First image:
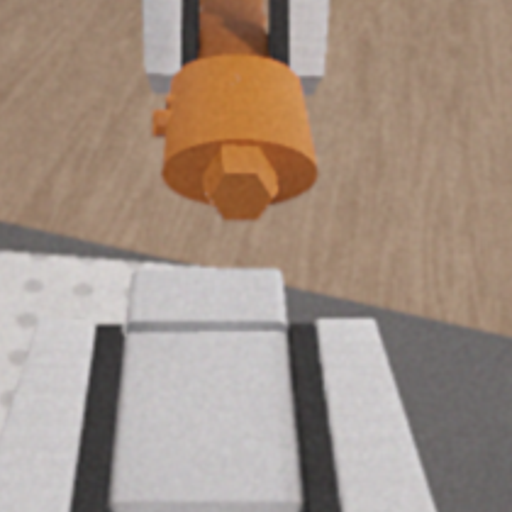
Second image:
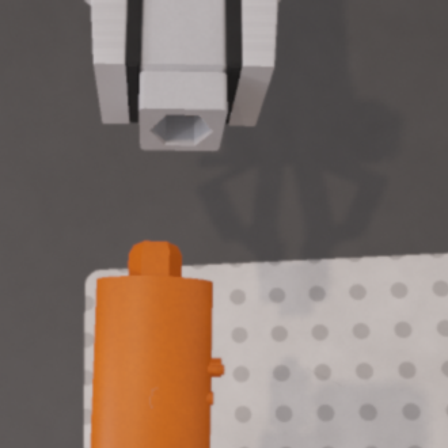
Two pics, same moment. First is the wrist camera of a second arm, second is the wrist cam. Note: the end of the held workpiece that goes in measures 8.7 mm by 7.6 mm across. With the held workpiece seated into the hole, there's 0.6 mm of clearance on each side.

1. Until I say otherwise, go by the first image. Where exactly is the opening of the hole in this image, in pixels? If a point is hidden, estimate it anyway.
(206, 321)
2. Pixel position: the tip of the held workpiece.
(241, 197)
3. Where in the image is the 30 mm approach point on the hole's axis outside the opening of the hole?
(206, 149)
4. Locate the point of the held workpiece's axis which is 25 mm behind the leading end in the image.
(236, 109)
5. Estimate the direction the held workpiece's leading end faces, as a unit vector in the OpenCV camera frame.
[0.01, 0.34, -0.94]
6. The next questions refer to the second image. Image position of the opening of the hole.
(181, 131)
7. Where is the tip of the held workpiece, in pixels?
(155, 246)
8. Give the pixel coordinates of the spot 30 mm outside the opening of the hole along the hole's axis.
(179, 300)
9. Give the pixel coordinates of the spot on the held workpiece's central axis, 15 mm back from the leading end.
(153, 337)
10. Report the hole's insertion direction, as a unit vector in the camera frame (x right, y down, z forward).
[0.02, -0.98, 0.22]
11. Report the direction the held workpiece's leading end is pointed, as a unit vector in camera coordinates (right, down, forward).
[0.03, -0.99, 0.10]
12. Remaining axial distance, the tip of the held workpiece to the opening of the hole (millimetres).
20.8 mm
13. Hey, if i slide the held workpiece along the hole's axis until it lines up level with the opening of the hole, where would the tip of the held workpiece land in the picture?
(157, 132)
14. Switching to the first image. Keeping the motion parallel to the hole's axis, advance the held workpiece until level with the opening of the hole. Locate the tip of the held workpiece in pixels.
(247, 325)
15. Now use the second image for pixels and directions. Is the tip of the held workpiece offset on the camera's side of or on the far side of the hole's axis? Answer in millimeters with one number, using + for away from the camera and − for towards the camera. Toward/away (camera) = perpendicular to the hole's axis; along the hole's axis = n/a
0.4
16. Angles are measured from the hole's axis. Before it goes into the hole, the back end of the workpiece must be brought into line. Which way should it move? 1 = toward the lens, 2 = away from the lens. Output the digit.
1
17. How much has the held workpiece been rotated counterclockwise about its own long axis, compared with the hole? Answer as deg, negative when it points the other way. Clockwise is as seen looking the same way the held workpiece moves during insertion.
0
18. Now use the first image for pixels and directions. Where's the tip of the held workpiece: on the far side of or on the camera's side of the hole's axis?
far side
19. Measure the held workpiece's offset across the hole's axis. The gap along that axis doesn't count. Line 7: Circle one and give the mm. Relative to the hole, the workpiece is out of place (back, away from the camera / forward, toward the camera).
Back, away from the camera, 0.6 mm
